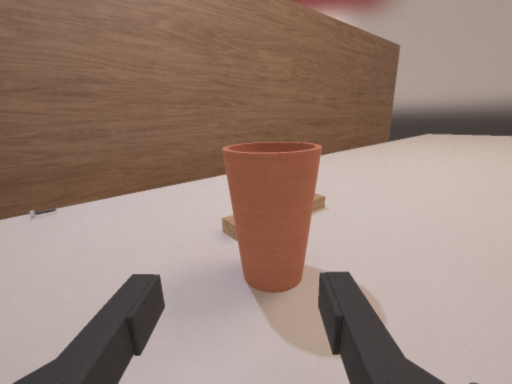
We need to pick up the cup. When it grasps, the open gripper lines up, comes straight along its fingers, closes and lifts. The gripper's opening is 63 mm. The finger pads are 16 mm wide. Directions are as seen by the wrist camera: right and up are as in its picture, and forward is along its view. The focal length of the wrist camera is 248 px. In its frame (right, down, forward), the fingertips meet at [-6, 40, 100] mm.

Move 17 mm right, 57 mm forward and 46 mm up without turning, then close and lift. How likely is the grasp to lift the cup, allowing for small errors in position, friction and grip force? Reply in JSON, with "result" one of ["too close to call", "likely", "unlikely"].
{"result": "likely"}
